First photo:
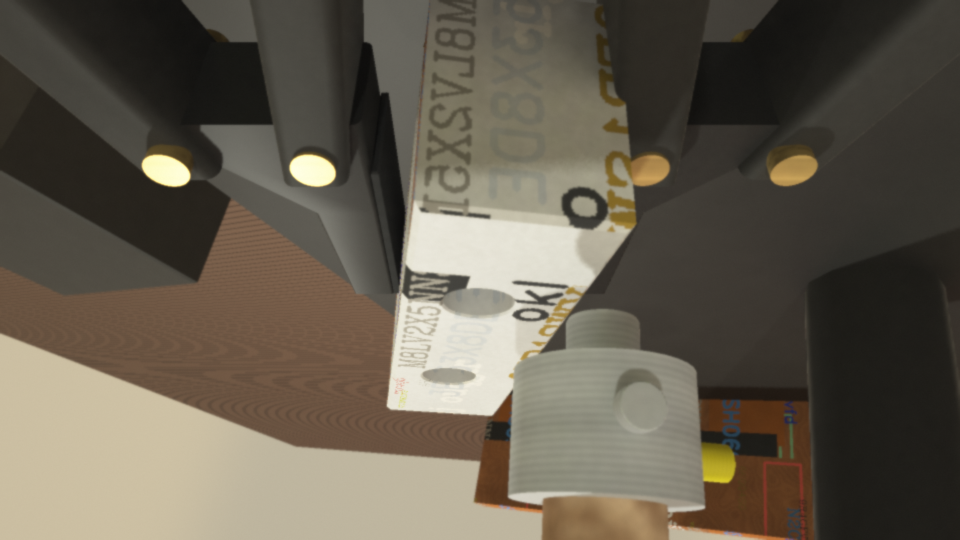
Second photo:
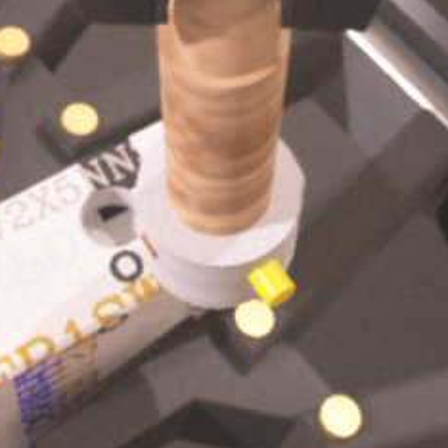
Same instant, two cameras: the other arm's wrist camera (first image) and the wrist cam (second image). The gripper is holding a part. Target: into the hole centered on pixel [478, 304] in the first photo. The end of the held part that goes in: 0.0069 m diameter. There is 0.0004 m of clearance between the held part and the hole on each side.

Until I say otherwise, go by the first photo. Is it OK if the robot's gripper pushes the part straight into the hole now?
No. Tilt the part's rear end 2.5° to the right and 2.3° toward the viewer, pivoting on its tip. Move the part 12.4 mm to the left and 4.0 mm away from the viewer. Then guide it straight in.
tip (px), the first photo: [602, 321]
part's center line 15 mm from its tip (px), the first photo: [603, 483]
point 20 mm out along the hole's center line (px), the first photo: [473, 502]
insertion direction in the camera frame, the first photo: [0.02, -0.90, 0.44]
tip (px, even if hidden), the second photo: [217, 253]
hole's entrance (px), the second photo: [113, 215]
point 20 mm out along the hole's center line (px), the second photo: [114, 134]
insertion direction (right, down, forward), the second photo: [-0.05, 0.56, 0.82]
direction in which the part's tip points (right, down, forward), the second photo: [0.01, 0.57, 0.82]
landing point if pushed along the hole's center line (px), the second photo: [215, 265]
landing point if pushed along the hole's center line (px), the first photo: [600, 286]

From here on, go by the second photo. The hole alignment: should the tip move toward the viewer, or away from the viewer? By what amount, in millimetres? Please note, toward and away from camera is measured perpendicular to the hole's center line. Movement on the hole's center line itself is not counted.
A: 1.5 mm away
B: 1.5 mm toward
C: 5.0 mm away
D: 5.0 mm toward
C

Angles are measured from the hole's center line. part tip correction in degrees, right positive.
-3.4

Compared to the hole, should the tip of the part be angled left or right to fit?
Left.
